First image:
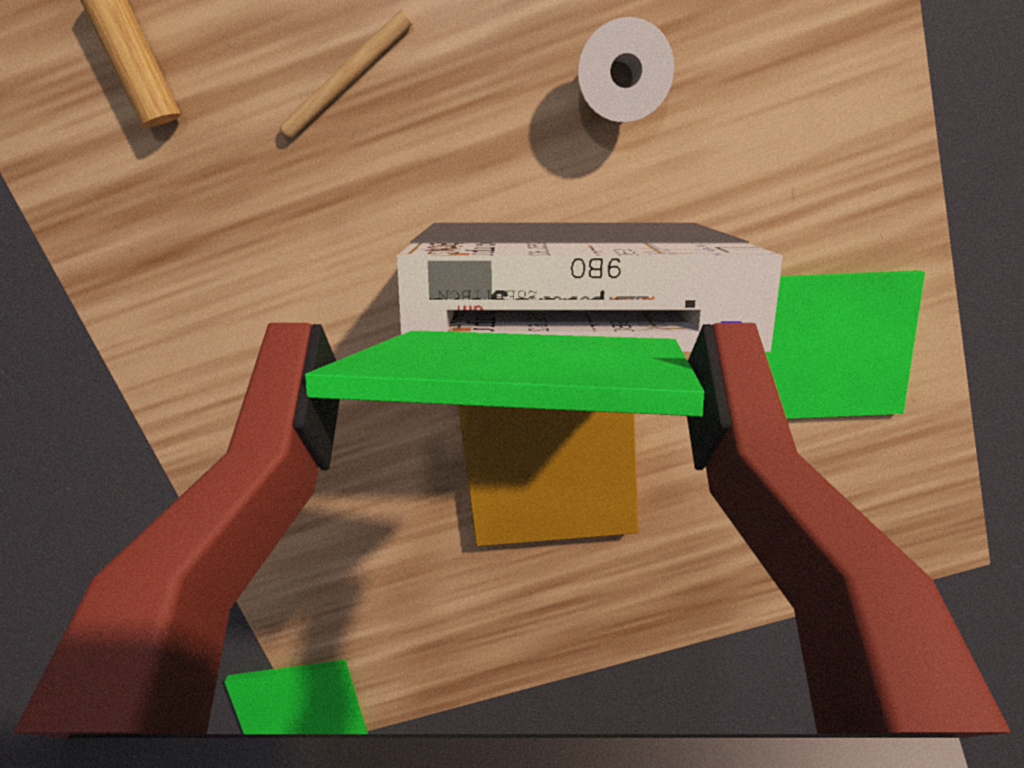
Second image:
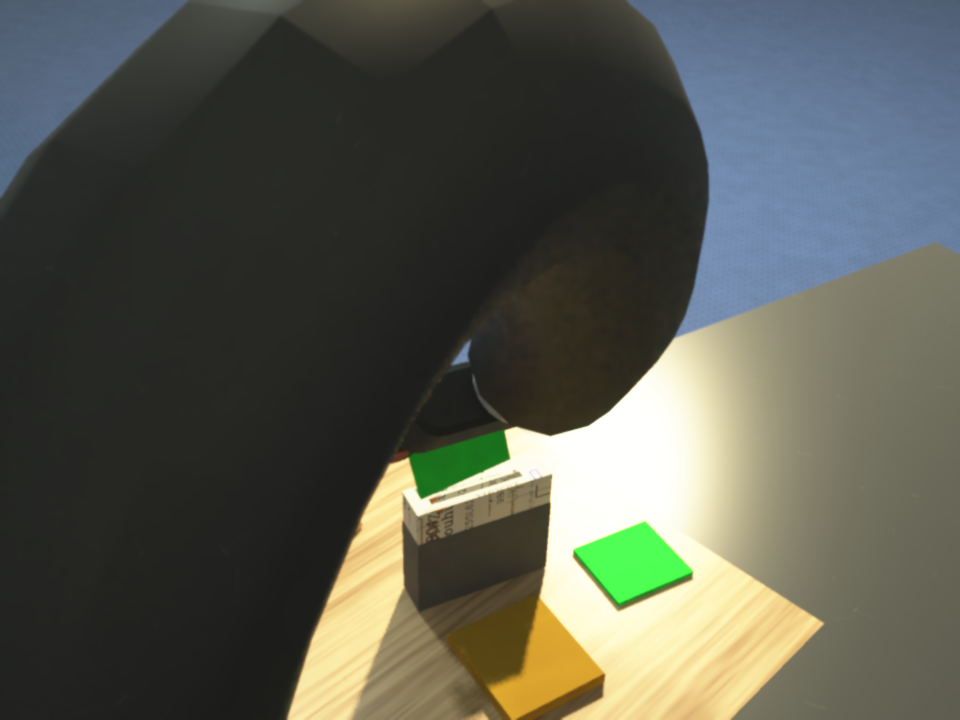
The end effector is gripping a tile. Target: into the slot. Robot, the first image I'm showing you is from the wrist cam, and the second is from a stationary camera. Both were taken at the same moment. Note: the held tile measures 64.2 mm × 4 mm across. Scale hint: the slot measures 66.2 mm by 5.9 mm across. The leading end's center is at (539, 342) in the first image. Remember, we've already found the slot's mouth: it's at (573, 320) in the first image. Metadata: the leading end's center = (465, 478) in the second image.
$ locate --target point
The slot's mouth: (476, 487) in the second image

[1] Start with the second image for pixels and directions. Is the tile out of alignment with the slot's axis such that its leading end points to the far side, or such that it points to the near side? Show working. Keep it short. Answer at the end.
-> If it were straight, the tile would be seen about 49° from end-on
It's seen about 51° from end-on
Its tail end leans 51 - 49 = 2° to the far side, so its leading end points to the near side
So: near side
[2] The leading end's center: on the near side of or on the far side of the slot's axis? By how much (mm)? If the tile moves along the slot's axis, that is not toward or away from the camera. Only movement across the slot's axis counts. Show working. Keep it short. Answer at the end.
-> The second image: leading end at (465, 478), slot at (476, 487)
The first image: leading end at (539, 342), slot at (573, 320)
Let g be the gap along the axis, d the offset away from the second image's camera, and s the offset to the right in the second image
s ≈ -7.2 mm
In the second image it looks 5.8 mm out along the axis: 0.74 g + 0.67 d = 5.8
In the first image it looks 2.0 mm out along the axis: 0.24 g - 0.64 d + 0.73 s = 2.0
Solving: g = 13.5 mm, d = -6.3 mm
So: 6.3 mm to the near side
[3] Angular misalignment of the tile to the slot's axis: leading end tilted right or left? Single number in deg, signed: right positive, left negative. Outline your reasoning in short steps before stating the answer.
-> Leading end at (465, 478)
20 mm back along its center line: (459, 453)
If it were straight, that would be at (465, 454)
The difference has a component of 6.3 px left
At about 1.59 px/mm, that's 6.3 / 1.59 = 4.0 mm
Its tail end leans asin(4.0 / 20) = 12° that way, so its leading end points right
So: 12
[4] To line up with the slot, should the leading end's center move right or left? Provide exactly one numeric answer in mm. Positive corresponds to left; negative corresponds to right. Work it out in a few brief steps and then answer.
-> Leading end at (465, 478), slot at (476, 487)
Gap along the axis ≈ 13.4 mm
Pushed straight in, it lands at (465, 493)
Its miss has a component of 11.2 px left
Scale that way ≈ 1.54 px/mm
Offset = 11.2 / 1.54 = 7.3 mm
So: -7.3
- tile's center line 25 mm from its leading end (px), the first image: (524, 359)
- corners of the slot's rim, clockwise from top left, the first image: (446, 309), (700, 309), (698, 331), (446, 331)
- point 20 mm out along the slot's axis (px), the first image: (580, 340)
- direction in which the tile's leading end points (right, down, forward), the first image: [0.16, -0.20, 0.97]
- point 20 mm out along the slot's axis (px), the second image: (477, 464)
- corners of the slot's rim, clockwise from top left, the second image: (427, 499), (519, 470), (523, 476), (431, 504)
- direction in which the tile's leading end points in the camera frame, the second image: [0.17, 0.82, 0.54]
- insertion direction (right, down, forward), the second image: [-0.02, 0.82, 0.57]
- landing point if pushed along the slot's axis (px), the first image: (537, 329)
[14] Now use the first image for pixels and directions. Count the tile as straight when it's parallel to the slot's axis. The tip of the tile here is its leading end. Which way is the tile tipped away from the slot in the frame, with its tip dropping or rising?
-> dropping
